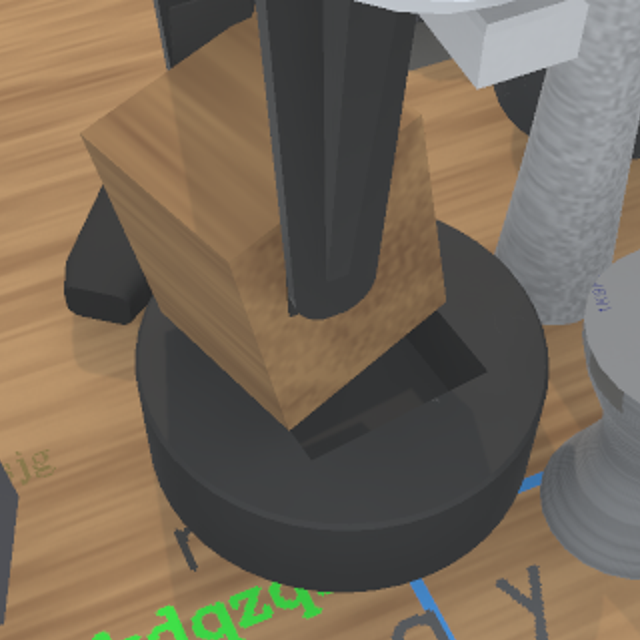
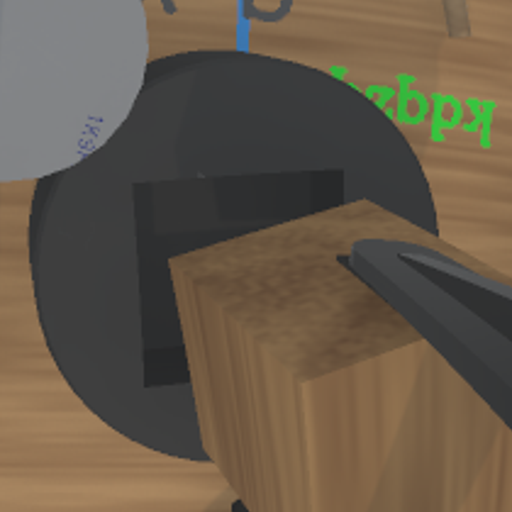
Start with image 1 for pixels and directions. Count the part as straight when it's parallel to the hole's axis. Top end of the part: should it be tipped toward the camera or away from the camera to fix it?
away
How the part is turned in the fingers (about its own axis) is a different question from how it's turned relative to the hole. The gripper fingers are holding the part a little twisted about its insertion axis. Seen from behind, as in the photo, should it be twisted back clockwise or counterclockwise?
Clockwise
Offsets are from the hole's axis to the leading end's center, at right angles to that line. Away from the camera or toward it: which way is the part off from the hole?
away
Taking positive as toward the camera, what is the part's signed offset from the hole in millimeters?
-2.4 mm
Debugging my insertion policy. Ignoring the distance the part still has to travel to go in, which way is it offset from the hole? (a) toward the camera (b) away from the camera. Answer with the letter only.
b
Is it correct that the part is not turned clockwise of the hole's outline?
Yes
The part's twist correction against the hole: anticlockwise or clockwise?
The twist correction is clockwise.
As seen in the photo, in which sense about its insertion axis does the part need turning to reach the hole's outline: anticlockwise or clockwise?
clockwise
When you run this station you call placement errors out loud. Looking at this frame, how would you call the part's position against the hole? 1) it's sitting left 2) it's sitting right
1
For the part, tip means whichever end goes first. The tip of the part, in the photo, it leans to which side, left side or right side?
right
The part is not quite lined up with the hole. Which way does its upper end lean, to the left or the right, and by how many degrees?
To the left, 10°
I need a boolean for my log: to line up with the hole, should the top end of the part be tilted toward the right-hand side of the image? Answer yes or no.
yes
